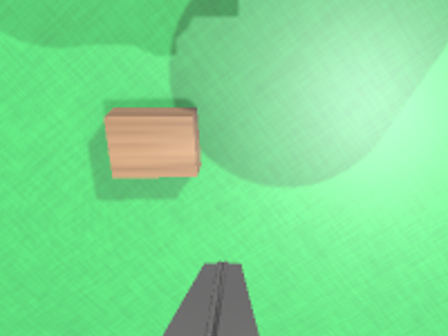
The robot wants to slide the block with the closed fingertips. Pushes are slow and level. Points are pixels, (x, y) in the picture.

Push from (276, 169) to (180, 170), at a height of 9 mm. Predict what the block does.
It slides, and turns clockwise by about 15° (seen from above).
